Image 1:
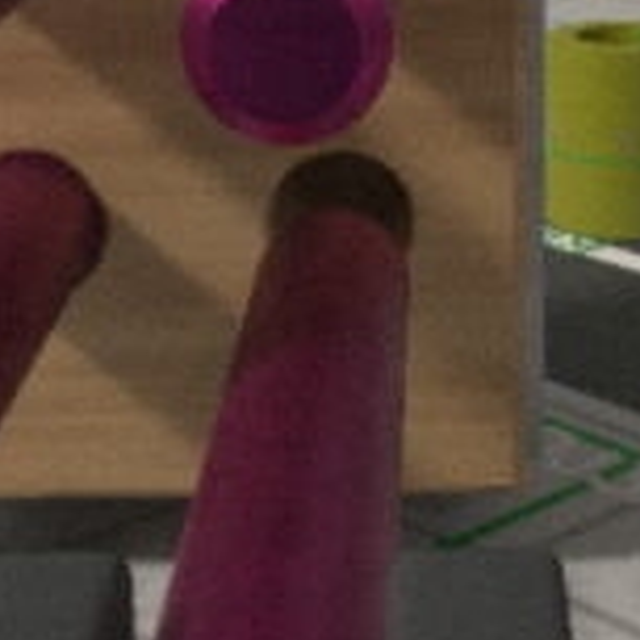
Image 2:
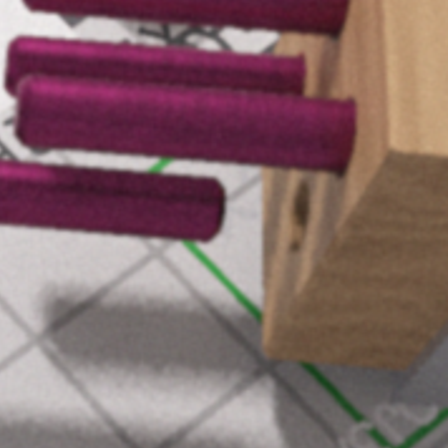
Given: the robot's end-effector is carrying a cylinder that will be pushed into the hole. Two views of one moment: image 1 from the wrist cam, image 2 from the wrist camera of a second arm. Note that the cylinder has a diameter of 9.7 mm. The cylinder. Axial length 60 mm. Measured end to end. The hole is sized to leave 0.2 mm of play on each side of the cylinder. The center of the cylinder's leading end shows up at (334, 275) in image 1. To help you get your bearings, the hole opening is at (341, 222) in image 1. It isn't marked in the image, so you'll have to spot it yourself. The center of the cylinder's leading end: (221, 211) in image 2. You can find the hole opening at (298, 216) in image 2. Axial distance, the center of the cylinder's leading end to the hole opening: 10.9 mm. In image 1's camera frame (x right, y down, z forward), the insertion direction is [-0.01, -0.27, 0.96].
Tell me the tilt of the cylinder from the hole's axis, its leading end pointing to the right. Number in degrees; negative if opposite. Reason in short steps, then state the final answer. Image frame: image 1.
Leading end at (334, 275)
30 mm back along its center line: (302, 477)
If it were straight, that would be at (302, 477)
The difference has a component of 0.0 px to the right
At about 20.71 px/mm, that's 0.0 / 20.71 = 0.0 mm
Its back end leans asin(0.0 / 30) = 0° that way
=> 0

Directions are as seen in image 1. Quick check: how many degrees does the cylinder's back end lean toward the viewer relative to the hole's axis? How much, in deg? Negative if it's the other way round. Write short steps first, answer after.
If it were straight, the cylinder would be seen about 19° from end-on
It's seen about 19° from end-on
Its back end leans 19 - 19 = 0°
=> 0

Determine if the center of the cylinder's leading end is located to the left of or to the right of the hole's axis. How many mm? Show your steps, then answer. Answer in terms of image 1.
Leading end at (334, 275), hole at (341, 222)
Gap along the axis ≈ 10.9 mm
Pushed straight in, it lands at (342, 224)
Its miss has a component of 1.3 px to the right
Scale that way ≈ 14.52 px/mm
Offset = 1.3 / 14.52 = 0.1 mm
=> 0.1 mm right

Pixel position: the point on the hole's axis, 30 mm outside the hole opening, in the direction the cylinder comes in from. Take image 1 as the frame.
(314, 389)

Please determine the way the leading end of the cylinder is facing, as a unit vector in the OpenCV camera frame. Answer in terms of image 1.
[-0.01, -0.27, 0.96]

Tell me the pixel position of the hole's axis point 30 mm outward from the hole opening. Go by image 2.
(87, 198)

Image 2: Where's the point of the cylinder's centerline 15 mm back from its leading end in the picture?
(115, 202)

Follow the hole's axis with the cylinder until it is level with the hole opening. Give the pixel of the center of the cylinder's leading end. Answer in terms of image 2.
(298, 217)
